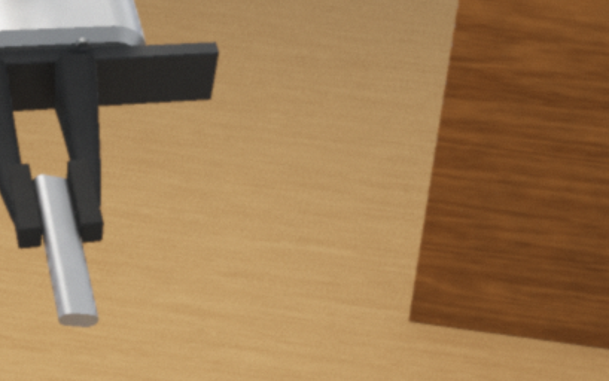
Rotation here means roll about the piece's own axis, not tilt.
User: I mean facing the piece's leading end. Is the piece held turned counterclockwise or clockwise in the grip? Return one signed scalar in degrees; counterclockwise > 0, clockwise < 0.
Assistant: -18

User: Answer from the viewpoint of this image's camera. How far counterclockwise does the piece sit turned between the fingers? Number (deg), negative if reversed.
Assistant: -18

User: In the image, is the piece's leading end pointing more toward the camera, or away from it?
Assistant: toward
